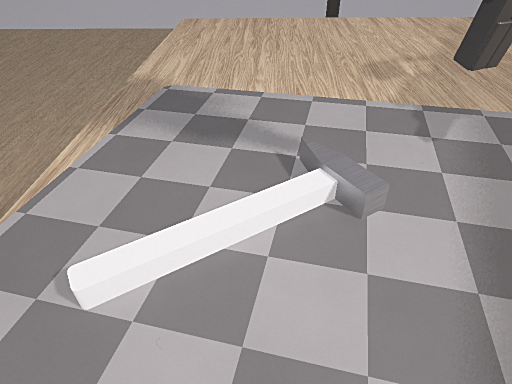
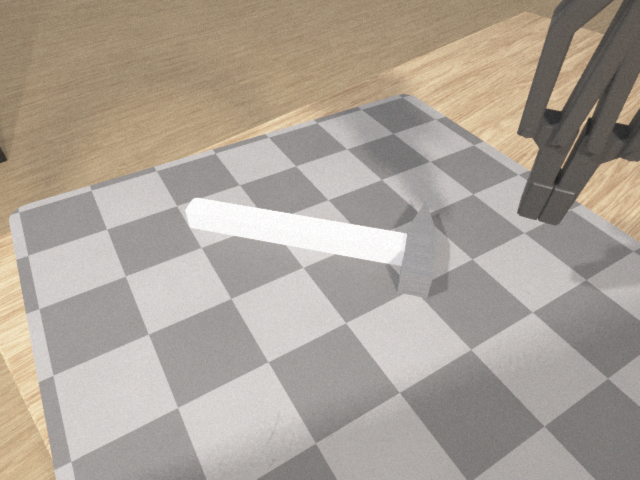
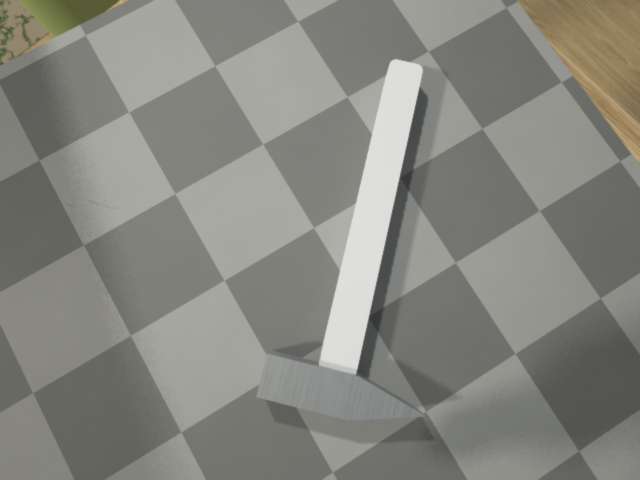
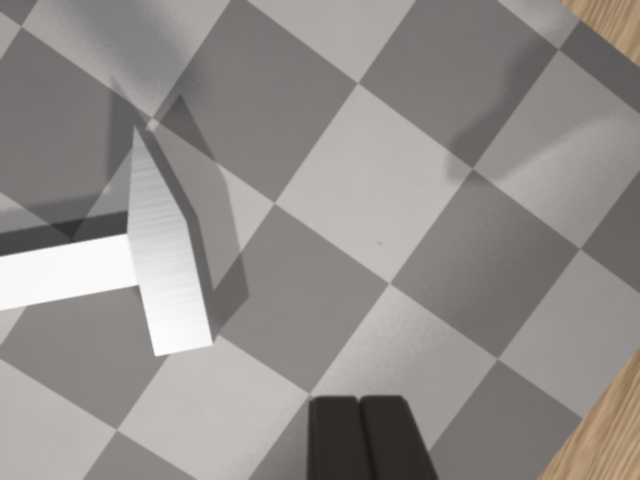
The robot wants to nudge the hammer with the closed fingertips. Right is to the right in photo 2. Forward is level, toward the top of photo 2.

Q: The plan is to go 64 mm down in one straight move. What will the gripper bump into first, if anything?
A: Nothing
